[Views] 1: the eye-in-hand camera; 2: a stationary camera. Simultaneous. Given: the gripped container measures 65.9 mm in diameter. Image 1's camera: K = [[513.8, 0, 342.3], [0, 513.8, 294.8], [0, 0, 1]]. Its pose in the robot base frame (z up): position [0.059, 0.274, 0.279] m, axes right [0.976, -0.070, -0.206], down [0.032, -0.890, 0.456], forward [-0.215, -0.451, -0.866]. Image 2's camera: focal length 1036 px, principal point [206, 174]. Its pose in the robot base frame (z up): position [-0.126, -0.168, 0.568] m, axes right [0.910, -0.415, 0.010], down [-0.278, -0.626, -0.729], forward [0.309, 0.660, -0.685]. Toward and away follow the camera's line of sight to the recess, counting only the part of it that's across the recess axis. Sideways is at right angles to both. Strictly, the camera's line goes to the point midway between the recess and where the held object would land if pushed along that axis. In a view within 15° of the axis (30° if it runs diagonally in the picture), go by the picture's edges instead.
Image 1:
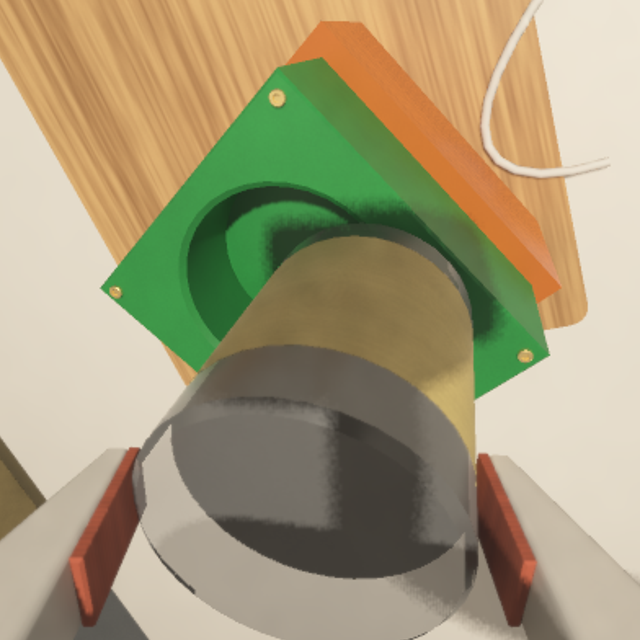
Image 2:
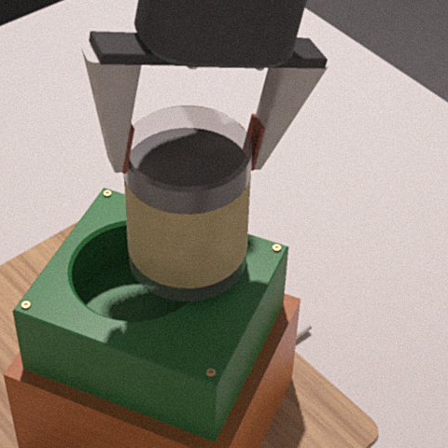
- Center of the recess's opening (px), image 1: [284, 293]
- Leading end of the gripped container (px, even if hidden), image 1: [368, 317]
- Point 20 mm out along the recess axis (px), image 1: [264, 323]
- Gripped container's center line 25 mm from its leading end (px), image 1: [354, 360]
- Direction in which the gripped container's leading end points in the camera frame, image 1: [0.21, -0.46, 0.87]
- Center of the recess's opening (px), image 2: [136, 268]
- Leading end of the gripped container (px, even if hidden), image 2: [187, 258]
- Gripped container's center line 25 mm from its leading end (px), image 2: [187, 227]
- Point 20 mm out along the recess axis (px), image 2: [134, 243]
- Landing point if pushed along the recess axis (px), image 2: [187, 260]
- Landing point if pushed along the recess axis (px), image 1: [369, 314]

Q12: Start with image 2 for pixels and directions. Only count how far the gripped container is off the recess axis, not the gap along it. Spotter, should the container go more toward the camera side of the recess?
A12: Yes

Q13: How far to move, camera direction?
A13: 4.4 mm toward the camera.

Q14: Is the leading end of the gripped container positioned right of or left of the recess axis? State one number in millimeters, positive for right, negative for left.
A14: 29.1
